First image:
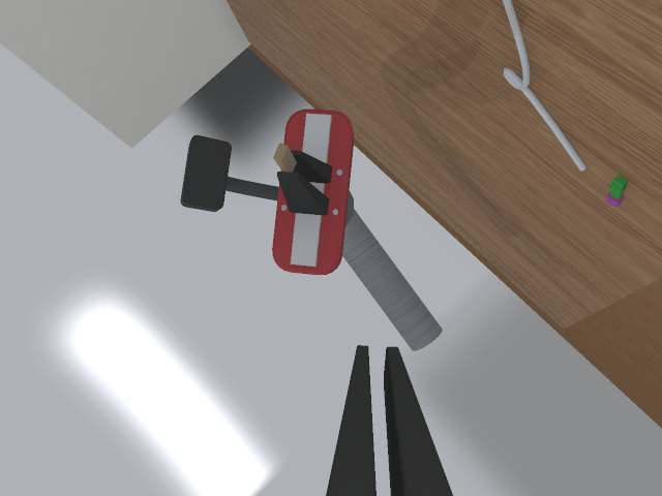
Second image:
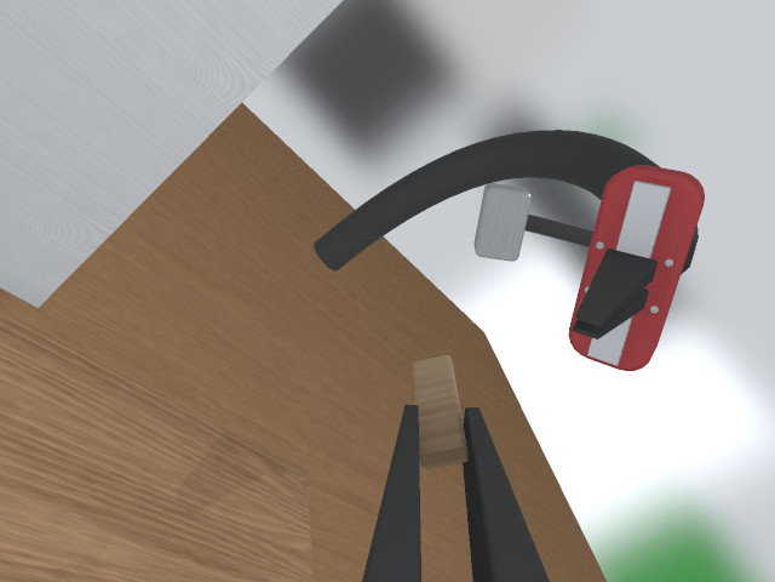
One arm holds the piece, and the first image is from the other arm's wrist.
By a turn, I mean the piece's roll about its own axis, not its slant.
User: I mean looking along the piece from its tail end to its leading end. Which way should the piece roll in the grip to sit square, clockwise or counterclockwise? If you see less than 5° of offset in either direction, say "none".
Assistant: clockwise
